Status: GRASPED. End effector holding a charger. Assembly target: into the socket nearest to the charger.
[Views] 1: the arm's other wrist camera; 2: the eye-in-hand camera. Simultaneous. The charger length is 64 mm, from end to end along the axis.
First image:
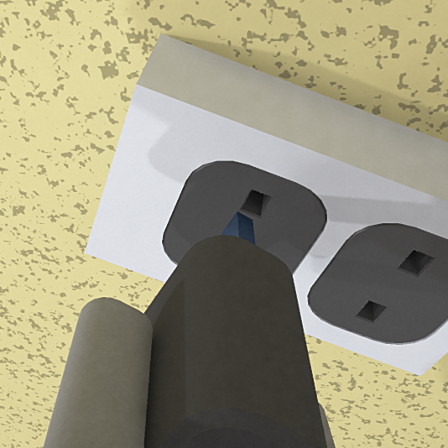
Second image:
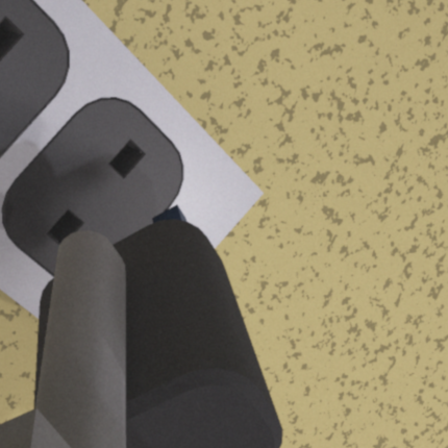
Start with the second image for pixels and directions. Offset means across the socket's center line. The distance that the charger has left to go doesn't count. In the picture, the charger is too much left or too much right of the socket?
Too much right
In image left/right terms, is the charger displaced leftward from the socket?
No
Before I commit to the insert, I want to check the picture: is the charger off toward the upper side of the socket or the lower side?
It's off toward the lower side in the picture.
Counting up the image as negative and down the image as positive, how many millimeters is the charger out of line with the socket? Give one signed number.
+7 mm
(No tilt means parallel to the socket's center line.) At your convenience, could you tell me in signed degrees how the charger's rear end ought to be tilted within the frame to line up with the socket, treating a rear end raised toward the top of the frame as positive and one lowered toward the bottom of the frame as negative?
+11°
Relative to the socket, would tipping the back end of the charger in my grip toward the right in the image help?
Yes
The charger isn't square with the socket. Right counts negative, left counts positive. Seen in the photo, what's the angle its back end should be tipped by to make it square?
-16°
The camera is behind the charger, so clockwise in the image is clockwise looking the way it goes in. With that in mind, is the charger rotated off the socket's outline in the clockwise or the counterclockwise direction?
It's rotated off in the clockwise direction.
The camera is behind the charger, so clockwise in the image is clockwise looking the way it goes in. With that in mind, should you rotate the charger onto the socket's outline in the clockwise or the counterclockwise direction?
Rotate it in the counterclockwise direction.
